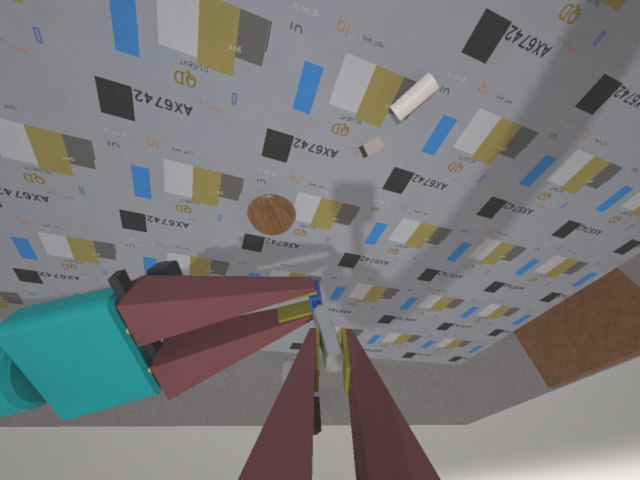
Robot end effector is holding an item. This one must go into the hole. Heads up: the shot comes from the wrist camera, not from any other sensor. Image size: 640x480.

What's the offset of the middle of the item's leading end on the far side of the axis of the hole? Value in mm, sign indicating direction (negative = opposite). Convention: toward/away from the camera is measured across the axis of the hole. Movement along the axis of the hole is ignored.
-2
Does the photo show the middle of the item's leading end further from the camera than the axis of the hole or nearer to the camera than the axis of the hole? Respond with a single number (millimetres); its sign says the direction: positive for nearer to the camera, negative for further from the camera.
2
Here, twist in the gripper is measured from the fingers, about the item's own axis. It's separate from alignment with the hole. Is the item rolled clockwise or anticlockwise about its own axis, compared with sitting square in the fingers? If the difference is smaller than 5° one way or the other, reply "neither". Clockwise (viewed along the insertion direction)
neither
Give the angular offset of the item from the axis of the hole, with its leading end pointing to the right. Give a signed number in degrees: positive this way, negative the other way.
-6
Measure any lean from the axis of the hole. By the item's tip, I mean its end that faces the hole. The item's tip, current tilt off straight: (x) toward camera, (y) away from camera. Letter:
x
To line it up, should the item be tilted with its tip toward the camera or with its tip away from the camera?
Tilt it 3° with its tip away from the camera.
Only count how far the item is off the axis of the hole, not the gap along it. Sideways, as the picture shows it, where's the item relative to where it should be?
Too far right
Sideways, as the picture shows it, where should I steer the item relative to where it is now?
Further left
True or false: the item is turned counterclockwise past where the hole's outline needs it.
False
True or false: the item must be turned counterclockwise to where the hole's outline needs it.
True
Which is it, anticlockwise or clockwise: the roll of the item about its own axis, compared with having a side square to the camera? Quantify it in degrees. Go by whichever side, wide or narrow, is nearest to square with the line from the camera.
14° clockwise
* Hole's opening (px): [316, 306]
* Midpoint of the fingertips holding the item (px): [330, 337]
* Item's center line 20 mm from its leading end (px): [325, 329]
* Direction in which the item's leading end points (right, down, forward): [-0.19, -0.41, 0.89]
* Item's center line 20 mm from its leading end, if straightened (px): [321, 328]
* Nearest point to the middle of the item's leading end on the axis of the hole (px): [317, 311]
